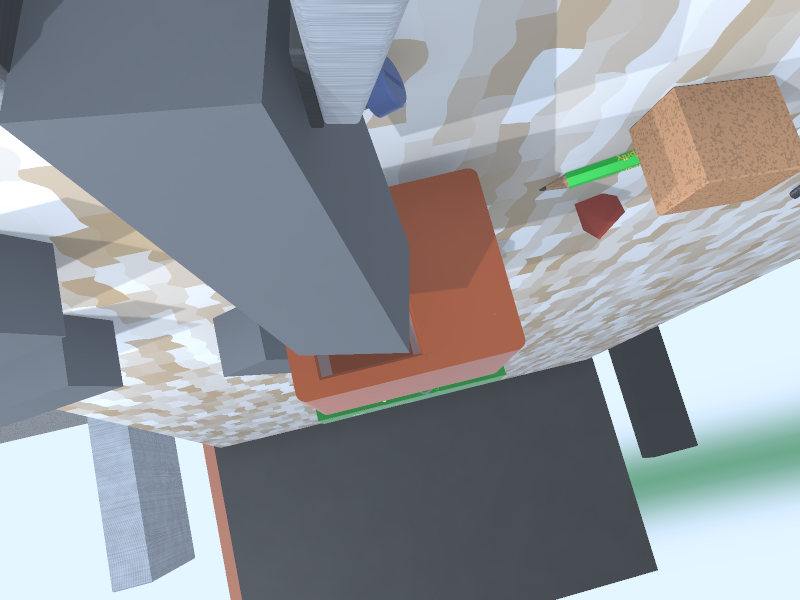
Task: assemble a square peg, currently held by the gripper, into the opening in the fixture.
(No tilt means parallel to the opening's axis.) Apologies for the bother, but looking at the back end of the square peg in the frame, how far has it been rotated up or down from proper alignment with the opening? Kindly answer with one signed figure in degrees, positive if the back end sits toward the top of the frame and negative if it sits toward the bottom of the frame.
+4°
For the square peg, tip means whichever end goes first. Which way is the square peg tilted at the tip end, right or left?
Right
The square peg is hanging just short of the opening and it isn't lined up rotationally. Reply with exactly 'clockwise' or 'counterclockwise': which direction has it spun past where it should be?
clockwise
